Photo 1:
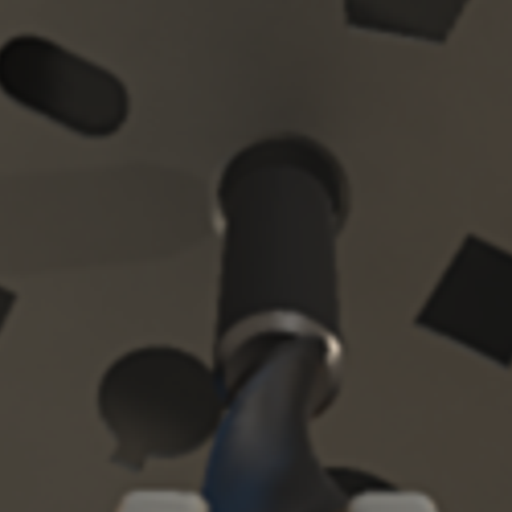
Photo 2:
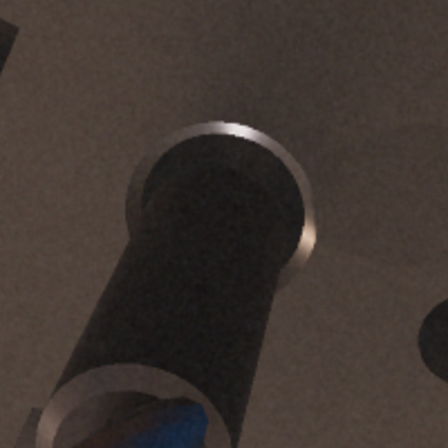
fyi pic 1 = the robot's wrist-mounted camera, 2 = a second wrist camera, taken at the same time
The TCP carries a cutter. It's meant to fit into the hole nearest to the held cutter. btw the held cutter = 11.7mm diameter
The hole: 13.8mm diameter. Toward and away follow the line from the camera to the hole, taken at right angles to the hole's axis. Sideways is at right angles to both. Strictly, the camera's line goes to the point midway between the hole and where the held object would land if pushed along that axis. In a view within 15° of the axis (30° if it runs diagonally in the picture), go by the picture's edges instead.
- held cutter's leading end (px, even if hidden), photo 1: (279, 211)
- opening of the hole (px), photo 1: (279, 199)
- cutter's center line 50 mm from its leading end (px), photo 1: (277, 427)
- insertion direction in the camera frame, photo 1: [0.00, -0.27, 0.96]
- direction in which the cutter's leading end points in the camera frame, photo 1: [0.00, -0.27, 0.96]
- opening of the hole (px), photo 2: (221, 216)
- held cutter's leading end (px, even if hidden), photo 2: (215, 231)
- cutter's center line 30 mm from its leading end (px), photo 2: (158, 387)
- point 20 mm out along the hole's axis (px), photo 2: (188, 306)
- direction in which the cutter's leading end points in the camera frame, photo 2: [0.03, -0.45, 0.89]
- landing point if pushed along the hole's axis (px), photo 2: (220, 216)
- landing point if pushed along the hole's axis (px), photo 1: (279, 199)
